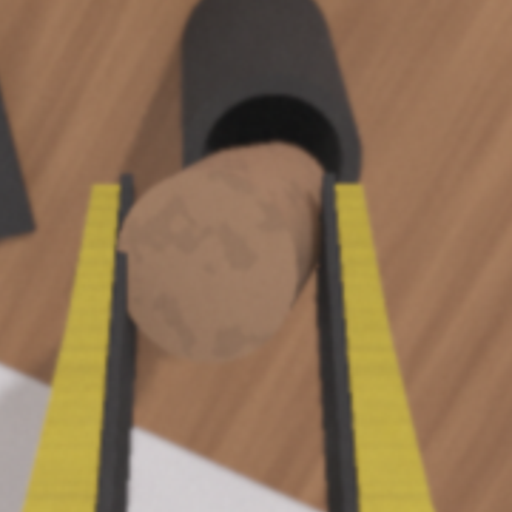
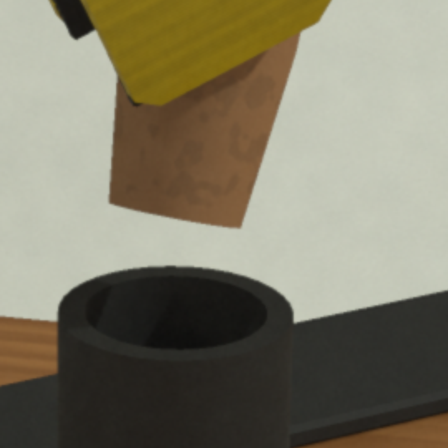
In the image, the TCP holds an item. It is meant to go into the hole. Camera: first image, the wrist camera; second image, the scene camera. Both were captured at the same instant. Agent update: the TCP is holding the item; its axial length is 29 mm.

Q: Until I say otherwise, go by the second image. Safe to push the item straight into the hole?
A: Not yet. Tilt the item's back end 9.7° to the left and 19.4° nearer to the camera, pivoting on its leading end. Then push it straight in.
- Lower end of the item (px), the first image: [277, 199]
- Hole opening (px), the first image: [272, 160]
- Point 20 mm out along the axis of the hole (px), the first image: [285, 252]
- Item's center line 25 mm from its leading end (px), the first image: [218, 254]
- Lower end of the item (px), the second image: [174, 215]
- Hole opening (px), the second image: [175, 311]
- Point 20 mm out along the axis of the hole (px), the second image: [180, 81]
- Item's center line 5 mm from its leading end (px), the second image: [186, 154]
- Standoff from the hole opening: 0.009 m
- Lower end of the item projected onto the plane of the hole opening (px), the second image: [173, 312]
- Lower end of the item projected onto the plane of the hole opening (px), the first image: [272, 162]
